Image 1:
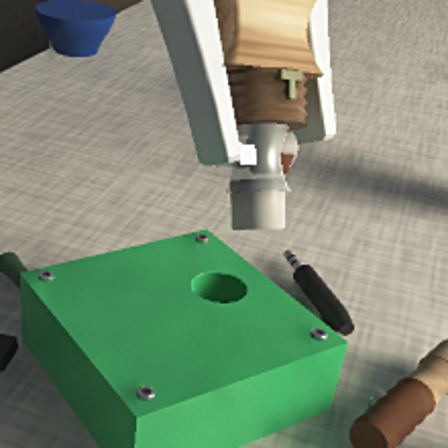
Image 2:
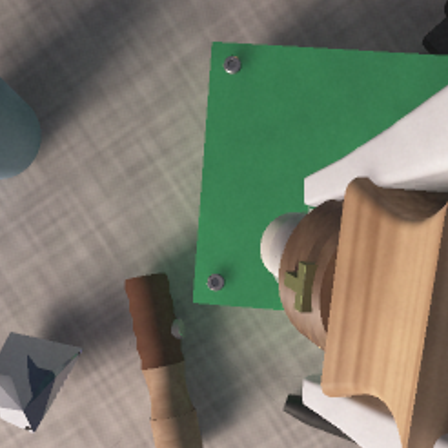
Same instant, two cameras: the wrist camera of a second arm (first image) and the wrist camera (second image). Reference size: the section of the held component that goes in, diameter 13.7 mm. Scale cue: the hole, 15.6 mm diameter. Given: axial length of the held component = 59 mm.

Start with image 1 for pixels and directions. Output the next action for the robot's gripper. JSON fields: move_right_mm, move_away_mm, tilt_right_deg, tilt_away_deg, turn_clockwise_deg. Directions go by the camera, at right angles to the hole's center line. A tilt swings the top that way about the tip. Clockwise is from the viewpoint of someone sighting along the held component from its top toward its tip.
{"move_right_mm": -7.8, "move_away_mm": 7.6, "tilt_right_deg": 10, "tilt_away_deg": -28, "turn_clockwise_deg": 0}
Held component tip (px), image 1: [258, 229]
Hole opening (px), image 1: [219, 286]
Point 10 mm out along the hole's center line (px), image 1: [223, 256]
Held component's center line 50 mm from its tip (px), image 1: [254, 27]
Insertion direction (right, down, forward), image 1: [-0.08, 0.82, 0.56]
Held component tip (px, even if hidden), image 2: [291, 245]
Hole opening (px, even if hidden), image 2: [345, 249]
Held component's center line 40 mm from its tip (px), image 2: [402, 295]
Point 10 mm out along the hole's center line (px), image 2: [346, 248]
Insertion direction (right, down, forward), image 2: [0.06, -0.03, 1.00]
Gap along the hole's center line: 23.8 mm
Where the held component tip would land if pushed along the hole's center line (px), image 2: [299, 250]
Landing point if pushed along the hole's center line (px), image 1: [245, 306]
